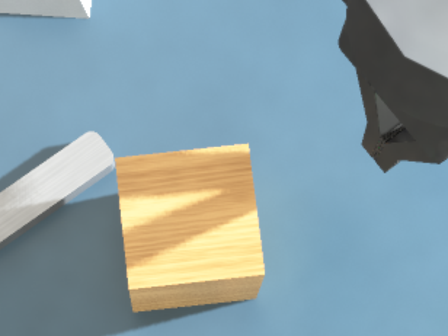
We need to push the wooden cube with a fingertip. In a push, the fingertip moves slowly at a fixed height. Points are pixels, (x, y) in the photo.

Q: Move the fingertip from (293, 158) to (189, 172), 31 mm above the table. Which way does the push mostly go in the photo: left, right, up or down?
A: left

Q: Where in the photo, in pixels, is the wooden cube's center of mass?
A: (188, 231)

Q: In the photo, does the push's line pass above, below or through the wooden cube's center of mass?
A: Above it

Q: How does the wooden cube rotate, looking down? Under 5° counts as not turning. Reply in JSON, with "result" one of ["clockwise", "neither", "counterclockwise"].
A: {"result": "counterclockwise"}
